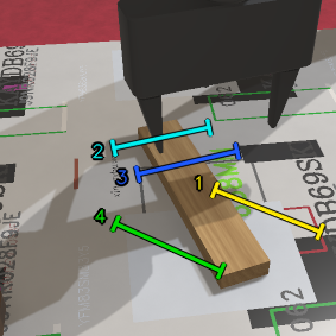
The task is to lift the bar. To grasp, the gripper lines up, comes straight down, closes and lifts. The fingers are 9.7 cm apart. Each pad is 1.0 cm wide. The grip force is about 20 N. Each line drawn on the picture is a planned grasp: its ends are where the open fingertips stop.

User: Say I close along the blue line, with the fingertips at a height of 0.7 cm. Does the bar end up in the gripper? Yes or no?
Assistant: Yes
